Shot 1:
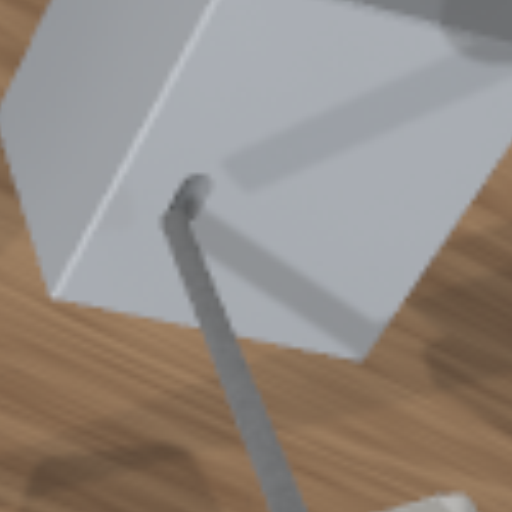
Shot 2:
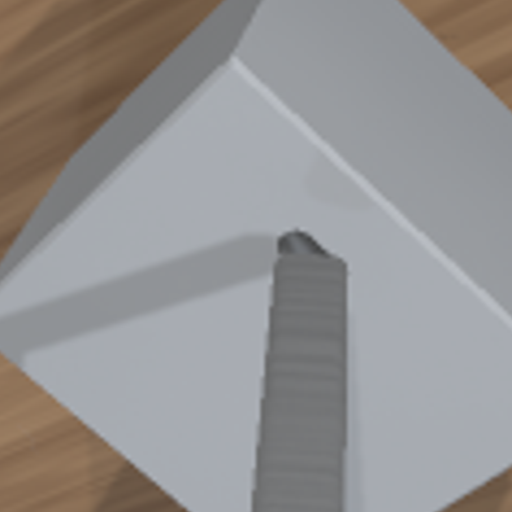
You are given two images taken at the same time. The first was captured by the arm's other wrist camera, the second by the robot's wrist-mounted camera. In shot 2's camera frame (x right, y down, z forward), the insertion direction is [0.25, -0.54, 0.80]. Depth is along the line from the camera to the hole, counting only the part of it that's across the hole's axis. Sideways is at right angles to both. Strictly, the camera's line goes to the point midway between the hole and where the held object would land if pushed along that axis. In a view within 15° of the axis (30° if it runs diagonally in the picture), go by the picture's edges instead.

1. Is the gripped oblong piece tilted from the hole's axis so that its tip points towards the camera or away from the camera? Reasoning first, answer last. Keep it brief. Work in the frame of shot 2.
If it were straight, the gripped oblong piece would be seen about 34° from end-on
It's seen about 32° from end-on
Its back end leans 34 - 32 = 2° towards the camera, so its tip points away from the camera
Final answer: away
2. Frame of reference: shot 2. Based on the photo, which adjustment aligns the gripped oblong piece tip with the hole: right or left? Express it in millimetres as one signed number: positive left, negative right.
+0.2
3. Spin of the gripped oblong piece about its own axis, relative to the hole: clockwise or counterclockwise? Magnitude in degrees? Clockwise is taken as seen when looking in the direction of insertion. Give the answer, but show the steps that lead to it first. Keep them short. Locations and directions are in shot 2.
Across its tip, its midline runs from x=274, y=266 to x=347, y=270
Matched to the hole, that would run from x=284, y=246 to x=337, y=290
So it's rolled about 41° counterclockwise
Final answer: counterclockwise, 41 deg
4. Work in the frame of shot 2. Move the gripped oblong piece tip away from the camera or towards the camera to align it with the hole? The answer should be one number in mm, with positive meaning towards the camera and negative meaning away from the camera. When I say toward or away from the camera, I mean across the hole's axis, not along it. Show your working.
Shot 2: tip at x=310, y=268, hole at x=311, y=261
Shot 1: tip at x=178, y=232, hole at x=189, y=198
Let g be the gap along the axis, d the offset away from shot 2's camera, and s the offset to the right in shot 2
s ≈ 0.2 mm
In shot 2 it looks 0.7 mm out along the axis: 0.56 g + 0.83 d = 0.7
In shot 1 it looks -3.0 mm across the axis (right is positive): 0.96 d + 0.28 s = -3.0
Solving: g = 6.0 mm, d = -3.2 mm
Final answer: -3.2
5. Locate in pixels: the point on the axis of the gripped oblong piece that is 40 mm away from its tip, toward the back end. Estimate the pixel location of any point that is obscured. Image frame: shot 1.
x=263, y=447
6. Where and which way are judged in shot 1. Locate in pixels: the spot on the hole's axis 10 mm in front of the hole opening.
x=212, y=251
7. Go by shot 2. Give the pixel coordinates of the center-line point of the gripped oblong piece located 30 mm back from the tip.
x=300, y=472
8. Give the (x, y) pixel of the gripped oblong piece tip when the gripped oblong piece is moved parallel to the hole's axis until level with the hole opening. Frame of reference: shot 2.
x=321, y=237
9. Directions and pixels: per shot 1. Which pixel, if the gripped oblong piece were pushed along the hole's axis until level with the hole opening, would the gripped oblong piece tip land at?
x=165, y=202
